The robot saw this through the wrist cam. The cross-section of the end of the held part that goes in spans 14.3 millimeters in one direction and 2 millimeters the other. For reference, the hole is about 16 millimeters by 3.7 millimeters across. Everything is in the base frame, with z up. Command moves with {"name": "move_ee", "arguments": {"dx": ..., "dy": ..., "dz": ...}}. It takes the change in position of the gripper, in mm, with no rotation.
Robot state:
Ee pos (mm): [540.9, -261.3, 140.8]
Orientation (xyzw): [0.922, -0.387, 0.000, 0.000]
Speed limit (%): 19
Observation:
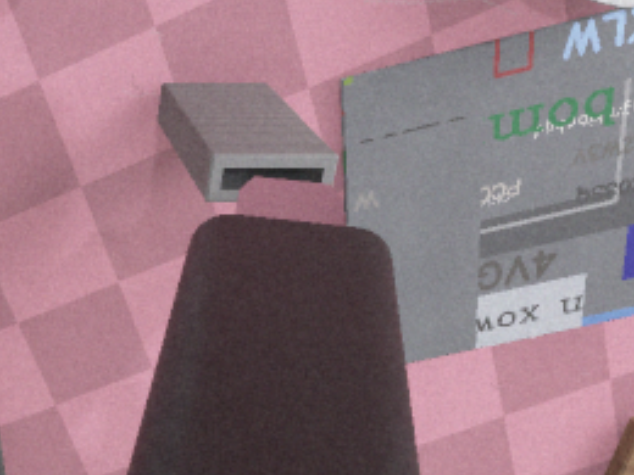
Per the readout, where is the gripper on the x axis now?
540.9
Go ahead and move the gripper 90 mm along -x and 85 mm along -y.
{"name": "move_ee", "arguments": {"dx": -90.0, "dy": -85.0, "dz": 0.0}}
